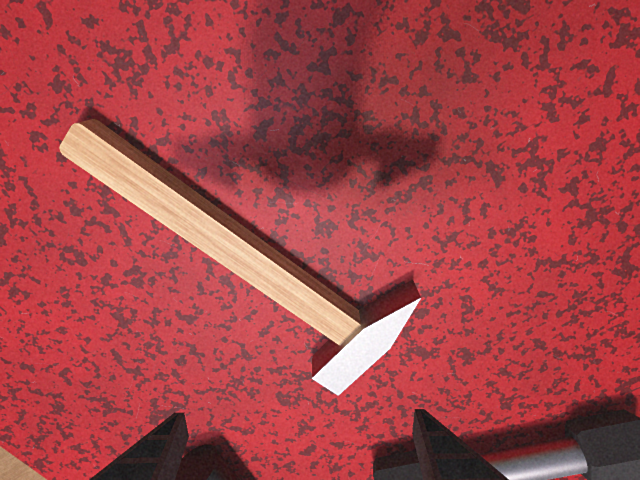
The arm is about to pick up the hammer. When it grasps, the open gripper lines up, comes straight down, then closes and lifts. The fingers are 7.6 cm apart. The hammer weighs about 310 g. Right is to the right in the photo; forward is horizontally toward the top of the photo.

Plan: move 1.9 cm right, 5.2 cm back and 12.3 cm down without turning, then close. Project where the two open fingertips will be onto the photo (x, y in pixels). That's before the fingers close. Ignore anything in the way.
(279, 332) and (394, 330)

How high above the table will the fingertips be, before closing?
0.6 cm

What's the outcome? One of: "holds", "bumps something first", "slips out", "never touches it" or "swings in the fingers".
holds

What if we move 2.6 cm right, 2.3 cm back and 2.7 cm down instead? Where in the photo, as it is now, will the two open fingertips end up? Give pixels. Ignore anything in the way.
(274, 411) and (456, 409)

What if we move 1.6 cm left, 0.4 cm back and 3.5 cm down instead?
(173, 363) and (355, 360)

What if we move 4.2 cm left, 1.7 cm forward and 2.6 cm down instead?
(87, 336) and (289, 333)

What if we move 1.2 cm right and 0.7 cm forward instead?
(220, 409) and (451, 406)

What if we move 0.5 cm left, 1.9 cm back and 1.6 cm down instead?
(192, 427) and (387, 425)

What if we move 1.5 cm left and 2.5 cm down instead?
(168, 372) and (362, 369)

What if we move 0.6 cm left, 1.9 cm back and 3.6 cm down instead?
(201, 390) and (376, 388)
